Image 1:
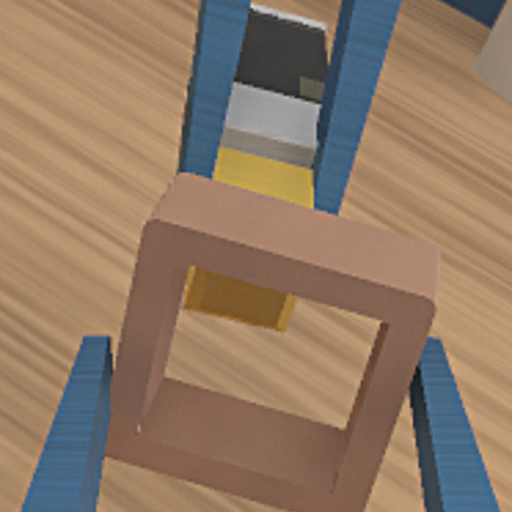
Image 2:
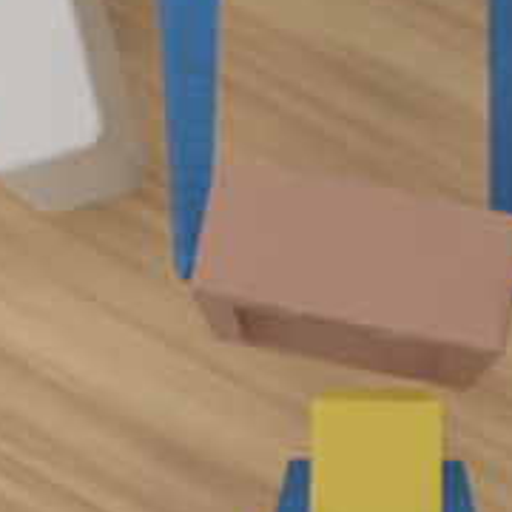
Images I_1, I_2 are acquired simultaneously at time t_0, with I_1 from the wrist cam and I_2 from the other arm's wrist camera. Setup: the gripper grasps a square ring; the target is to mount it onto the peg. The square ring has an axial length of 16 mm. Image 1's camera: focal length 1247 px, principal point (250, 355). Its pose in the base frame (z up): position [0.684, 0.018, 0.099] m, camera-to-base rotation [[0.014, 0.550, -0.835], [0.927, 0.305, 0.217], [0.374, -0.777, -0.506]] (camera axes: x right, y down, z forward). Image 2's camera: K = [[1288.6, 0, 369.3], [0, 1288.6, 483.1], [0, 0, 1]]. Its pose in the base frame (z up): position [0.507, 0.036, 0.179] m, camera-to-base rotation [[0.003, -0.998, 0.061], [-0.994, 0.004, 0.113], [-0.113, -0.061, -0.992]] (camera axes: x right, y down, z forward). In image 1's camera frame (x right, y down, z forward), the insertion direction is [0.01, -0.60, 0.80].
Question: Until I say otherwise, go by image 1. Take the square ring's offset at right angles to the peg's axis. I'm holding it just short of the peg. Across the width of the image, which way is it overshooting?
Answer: To the right.
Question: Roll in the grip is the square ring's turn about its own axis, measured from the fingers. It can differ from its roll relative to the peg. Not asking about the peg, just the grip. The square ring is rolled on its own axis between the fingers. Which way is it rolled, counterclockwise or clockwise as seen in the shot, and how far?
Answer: Clockwise, 13°
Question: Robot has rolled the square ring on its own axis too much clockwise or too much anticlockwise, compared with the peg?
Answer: anticlockwise
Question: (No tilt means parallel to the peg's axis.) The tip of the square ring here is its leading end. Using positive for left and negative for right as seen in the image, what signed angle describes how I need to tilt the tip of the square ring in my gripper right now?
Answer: 9°
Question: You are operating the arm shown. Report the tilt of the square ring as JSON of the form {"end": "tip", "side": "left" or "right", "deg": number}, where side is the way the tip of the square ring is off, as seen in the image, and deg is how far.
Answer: {"end": "tip", "side": "right", "deg": 9}
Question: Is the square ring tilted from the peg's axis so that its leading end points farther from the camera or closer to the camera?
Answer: farther
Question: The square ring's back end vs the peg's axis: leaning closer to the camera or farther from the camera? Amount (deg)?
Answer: closer, 7°
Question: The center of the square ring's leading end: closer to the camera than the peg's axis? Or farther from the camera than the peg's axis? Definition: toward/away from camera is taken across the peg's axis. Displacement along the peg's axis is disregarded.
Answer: farther
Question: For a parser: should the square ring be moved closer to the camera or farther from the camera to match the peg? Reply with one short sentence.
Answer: It should be moved closer to the camera.
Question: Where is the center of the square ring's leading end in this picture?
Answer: (276, 324)
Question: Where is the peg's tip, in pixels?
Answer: (248, 286)
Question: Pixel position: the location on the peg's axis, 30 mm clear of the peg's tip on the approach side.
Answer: (245, 419)
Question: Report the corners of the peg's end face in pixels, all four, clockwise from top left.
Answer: (219, 243), (299, 263), (276, 327), (199, 309)
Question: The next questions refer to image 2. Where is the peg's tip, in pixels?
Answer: (376, 397)
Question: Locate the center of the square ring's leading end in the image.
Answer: (343, 346)
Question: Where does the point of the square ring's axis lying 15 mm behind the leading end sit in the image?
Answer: (366, 234)
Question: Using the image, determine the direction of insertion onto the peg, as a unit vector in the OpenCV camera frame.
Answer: [-0.01, 0.99, -0.13]
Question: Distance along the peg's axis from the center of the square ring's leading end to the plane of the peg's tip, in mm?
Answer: 6.7 mm
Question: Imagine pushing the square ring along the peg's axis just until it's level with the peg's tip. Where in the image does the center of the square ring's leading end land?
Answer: (342, 397)
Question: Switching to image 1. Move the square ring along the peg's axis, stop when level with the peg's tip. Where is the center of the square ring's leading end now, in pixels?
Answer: (276, 297)
